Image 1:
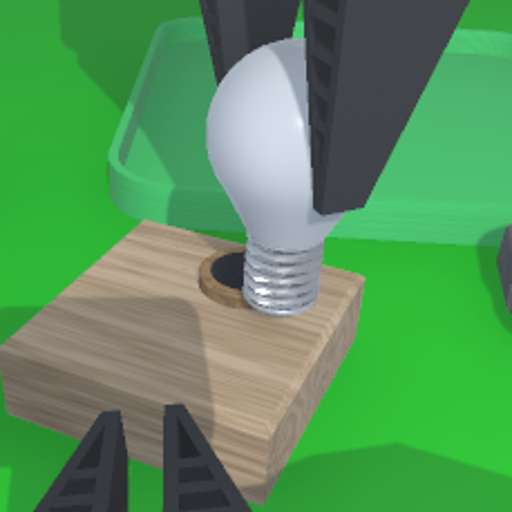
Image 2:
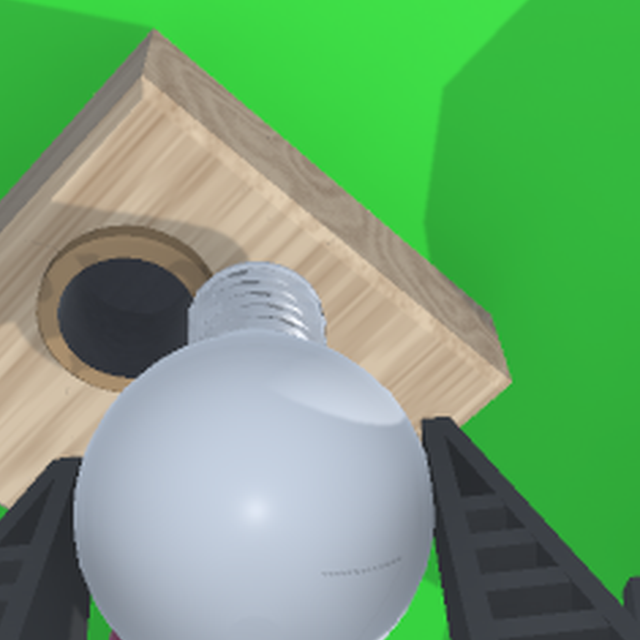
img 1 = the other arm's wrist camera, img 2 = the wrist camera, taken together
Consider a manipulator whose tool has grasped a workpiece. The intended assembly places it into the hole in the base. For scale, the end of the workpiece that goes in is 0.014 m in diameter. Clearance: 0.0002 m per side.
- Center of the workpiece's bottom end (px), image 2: (257, 317)
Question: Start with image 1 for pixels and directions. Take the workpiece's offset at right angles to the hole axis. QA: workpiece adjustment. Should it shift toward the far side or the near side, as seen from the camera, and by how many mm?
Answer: Far side, 11.8 mm
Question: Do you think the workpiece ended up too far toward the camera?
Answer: Yes
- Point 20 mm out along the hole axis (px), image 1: (253, 176)
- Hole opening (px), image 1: (247, 270)
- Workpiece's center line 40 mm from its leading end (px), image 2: (255, 585)
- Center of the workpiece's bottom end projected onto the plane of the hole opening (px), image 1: (279, 307)
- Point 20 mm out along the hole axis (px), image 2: (107, 430)
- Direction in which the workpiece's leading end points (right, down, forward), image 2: [-0.06, -0.50, 0.86]
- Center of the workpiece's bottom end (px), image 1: (280, 295)
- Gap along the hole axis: 2.4 mm
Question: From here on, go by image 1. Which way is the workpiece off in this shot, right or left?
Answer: It's off to the right.
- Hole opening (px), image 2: (128, 319)
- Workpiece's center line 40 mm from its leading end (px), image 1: (301, 79)
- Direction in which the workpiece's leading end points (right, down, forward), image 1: [-0.03, 0.81, 0.58]
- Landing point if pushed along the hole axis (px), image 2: (257, 306)
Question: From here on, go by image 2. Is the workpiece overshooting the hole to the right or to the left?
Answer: right
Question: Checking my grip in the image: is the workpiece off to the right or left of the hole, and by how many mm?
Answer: Right, 13.1 mm
